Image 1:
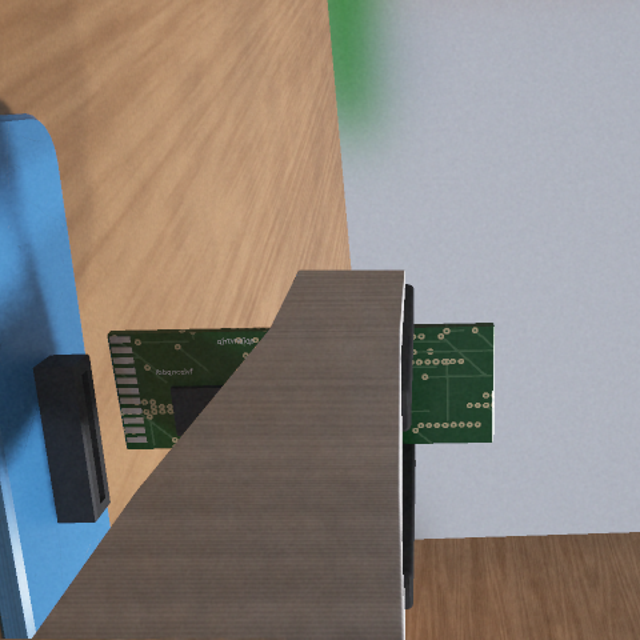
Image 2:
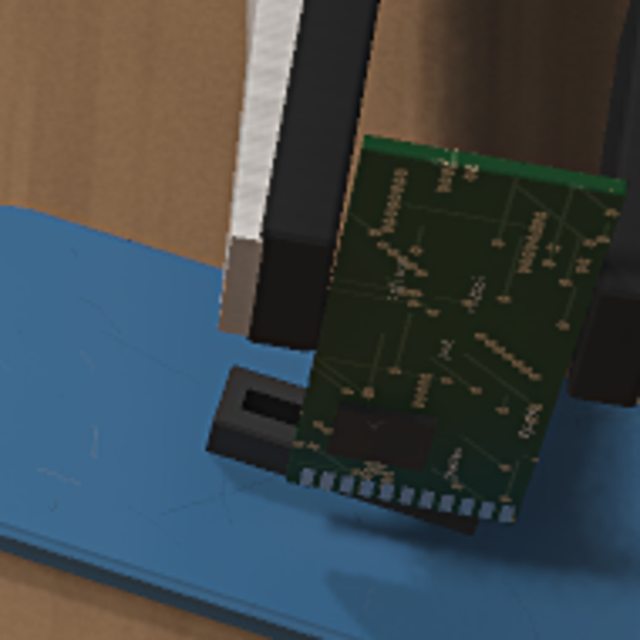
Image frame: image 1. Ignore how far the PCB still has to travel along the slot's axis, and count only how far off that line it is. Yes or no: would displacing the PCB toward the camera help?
Yes
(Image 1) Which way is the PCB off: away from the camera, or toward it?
away
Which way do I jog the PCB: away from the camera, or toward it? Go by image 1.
toward
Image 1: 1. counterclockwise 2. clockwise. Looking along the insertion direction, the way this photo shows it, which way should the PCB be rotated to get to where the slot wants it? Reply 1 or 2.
2
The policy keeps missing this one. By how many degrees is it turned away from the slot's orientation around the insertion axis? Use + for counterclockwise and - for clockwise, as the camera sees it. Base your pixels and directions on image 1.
8°
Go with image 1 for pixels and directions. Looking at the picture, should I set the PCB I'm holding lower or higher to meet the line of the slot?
lower
